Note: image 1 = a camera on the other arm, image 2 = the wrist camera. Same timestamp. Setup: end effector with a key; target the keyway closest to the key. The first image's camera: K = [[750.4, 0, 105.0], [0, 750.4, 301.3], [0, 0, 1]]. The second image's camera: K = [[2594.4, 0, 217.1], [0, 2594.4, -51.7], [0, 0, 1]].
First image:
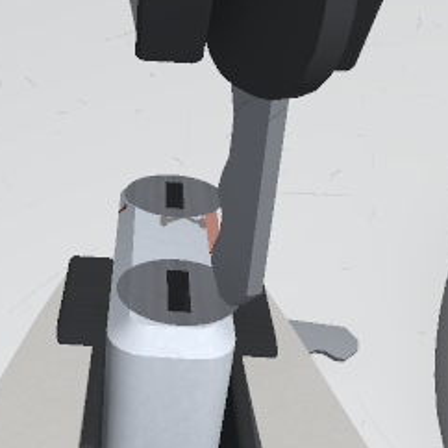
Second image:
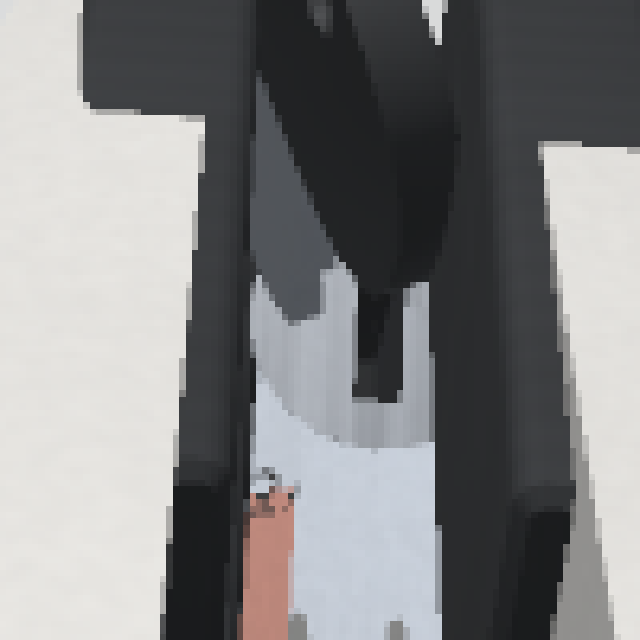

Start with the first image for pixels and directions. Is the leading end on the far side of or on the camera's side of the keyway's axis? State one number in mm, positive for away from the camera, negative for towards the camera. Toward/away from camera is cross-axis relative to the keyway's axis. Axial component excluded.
-1.7
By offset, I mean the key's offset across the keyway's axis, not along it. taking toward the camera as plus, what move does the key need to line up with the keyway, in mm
-1.7 mm
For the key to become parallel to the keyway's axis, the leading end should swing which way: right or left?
left
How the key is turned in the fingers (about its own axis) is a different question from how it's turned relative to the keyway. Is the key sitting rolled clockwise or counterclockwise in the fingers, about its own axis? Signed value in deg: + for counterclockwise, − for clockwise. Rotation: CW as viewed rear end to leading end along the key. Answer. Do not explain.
24
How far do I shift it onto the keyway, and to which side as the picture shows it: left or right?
6.2 mm to the left
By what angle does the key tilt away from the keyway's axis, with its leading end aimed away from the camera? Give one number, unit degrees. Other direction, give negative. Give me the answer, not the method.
-1
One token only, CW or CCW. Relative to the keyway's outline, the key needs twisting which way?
CW
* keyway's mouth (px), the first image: (178, 290)
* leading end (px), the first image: (232, 299)
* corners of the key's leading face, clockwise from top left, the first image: (219, 295), (234, 293), (245, 303), (230, 306)
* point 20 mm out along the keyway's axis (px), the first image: (196, 122)
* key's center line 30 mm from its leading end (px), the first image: (264, 19)
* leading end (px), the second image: (275, 266)
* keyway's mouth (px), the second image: (380, 320)
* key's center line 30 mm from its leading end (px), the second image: (322, 71)
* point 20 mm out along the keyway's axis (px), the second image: (413, 196)
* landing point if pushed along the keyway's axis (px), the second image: (274, 270)
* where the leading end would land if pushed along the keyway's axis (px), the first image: (231, 304)
